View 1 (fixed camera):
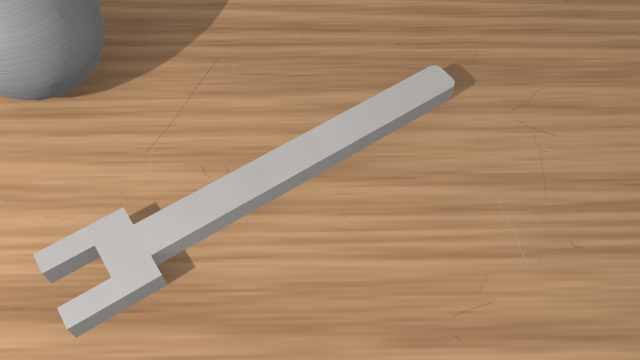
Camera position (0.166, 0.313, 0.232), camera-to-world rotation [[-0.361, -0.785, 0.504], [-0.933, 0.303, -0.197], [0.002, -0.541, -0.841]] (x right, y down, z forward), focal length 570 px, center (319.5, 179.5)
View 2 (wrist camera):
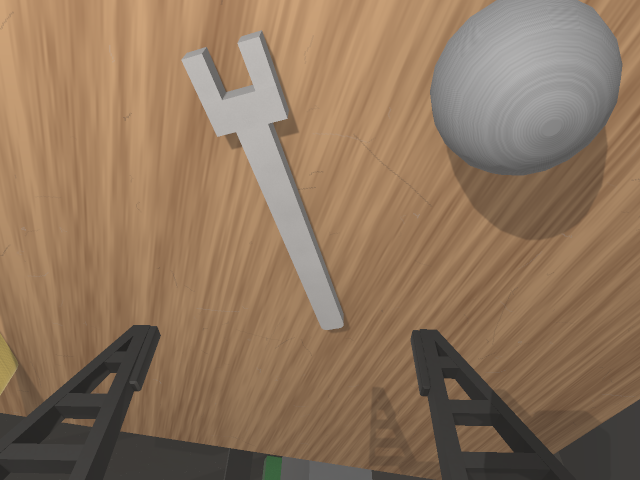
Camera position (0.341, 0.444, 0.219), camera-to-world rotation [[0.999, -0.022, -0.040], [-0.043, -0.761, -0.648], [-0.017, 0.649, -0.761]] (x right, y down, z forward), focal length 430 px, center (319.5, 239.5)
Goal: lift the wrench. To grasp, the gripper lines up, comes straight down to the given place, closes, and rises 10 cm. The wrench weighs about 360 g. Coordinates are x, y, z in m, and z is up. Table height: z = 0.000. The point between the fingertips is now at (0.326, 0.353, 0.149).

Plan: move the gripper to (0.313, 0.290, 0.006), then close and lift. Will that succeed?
Yes

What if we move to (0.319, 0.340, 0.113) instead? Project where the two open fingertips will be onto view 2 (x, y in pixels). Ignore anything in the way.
(180, 267) and (371, 269)

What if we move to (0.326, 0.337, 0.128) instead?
(193, 304) and (396, 307)
